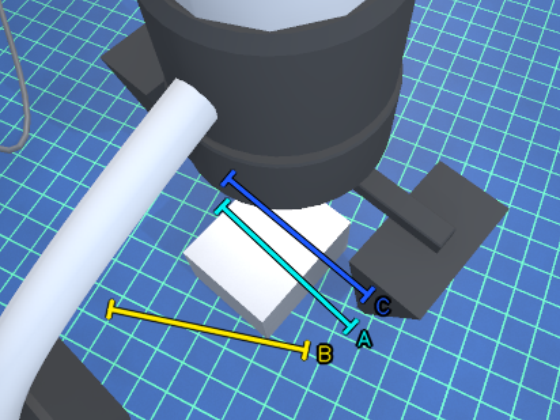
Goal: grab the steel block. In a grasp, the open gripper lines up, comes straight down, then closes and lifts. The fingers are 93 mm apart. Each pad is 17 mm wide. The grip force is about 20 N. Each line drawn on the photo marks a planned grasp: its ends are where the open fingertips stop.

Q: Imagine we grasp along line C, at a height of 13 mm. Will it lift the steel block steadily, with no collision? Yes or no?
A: Yes
